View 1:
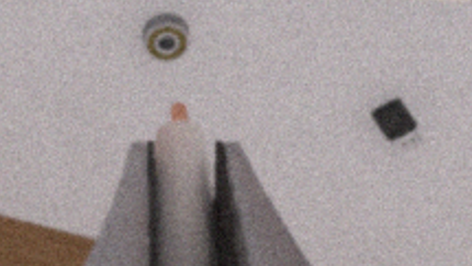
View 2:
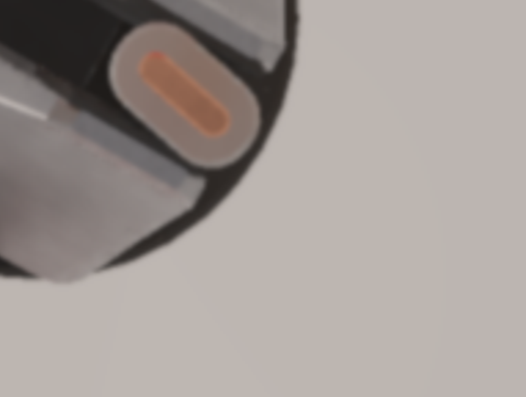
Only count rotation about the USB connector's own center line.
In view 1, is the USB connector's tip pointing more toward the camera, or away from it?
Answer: Away
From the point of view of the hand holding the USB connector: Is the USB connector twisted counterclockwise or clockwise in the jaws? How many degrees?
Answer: 11° counterclockwise
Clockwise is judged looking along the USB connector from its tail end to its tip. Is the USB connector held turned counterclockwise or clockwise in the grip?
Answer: Counterclockwise
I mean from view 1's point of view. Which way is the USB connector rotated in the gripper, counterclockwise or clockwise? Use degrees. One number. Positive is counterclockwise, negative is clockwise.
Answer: 11
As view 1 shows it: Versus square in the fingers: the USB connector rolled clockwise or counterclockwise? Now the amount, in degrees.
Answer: 11° counterclockwise
